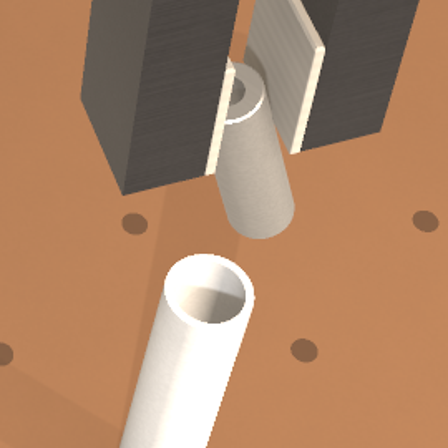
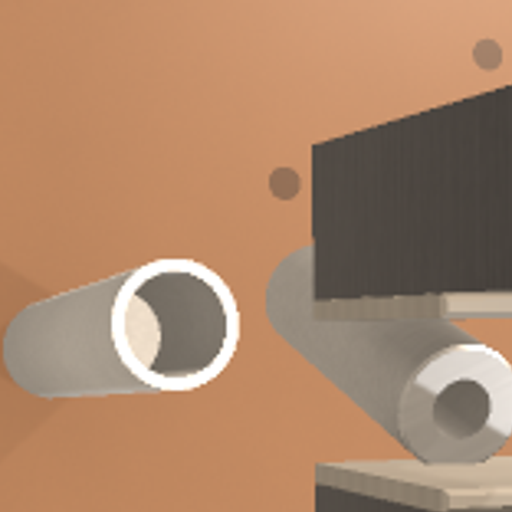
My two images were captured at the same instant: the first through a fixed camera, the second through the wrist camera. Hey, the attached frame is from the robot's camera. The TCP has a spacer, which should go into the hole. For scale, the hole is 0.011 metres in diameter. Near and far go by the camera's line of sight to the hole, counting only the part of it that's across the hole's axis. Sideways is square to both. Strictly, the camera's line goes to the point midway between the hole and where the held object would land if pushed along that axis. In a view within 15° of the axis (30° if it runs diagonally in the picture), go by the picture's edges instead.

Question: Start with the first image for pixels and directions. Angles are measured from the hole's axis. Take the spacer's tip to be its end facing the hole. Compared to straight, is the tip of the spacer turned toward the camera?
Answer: No
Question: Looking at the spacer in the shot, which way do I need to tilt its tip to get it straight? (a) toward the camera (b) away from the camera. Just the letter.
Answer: a
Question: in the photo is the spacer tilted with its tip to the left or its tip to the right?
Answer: right
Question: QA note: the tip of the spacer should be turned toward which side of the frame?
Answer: Left
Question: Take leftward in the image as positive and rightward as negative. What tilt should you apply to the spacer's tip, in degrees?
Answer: 16°
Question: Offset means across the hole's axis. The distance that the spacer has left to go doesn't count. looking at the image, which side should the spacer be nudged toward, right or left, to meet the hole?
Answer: left
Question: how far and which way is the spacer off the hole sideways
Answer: 3.4 mm right
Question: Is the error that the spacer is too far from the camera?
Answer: No
